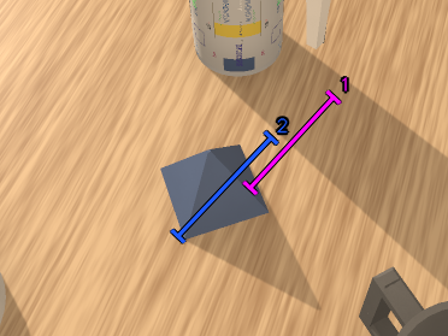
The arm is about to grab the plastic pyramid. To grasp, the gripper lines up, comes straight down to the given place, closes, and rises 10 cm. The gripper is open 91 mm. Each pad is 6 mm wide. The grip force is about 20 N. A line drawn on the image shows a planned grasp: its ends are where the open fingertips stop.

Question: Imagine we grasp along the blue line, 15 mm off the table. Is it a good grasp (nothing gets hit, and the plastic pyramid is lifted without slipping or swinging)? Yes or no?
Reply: No
